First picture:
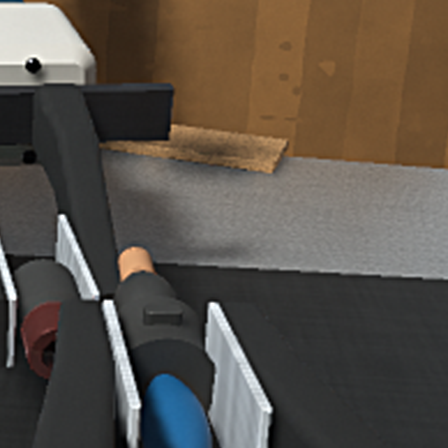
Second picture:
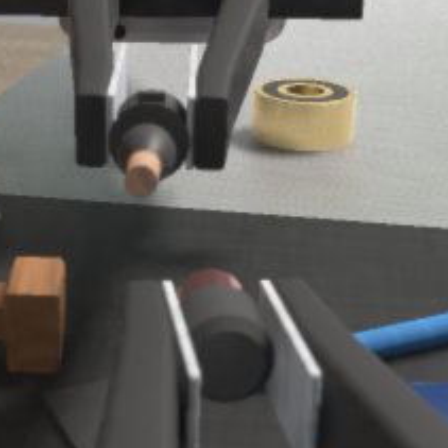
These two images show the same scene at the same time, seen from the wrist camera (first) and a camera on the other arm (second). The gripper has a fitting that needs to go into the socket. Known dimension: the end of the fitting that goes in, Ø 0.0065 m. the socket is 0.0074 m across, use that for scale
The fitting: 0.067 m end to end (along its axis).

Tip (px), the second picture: [140, 181]
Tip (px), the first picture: [134, 261]
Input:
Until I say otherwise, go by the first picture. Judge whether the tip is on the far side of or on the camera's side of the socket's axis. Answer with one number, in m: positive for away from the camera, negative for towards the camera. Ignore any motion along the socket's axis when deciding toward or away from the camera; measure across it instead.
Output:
-0.0165
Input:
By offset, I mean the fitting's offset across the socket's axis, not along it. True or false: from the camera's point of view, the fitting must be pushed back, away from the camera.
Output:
True
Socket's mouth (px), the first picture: [59, 354]
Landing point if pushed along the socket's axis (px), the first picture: [131, 254]
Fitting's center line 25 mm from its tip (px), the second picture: [147, 147]
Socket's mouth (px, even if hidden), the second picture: [209, 300]
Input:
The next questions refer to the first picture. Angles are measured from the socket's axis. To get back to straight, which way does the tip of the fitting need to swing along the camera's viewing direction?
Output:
Toward the camera
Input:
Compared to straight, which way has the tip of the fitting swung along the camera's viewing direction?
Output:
Away from the camera
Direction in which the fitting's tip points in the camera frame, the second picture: [-0.12, 0.30, -0.95]
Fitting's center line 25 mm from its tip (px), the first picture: [150, 327]
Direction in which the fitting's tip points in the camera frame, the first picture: [-0.01, -0.38, 0.92]
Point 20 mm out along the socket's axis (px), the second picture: [198, 263]
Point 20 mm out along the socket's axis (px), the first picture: [76, 413]
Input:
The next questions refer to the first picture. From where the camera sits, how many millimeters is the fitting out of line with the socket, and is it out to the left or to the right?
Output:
20.3 mm, to the right
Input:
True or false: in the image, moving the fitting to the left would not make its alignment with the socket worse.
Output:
True
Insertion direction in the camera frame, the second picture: [-0.01, 0.28, -0.96]
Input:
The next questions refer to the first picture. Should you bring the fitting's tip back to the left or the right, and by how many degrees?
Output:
The left, 6°
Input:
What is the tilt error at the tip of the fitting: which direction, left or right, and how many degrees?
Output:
Right, 6°
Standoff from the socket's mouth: 0.0030 m
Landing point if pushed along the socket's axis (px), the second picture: [141, 185]
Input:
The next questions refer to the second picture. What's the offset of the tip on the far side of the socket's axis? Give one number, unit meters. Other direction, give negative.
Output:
-0.0253
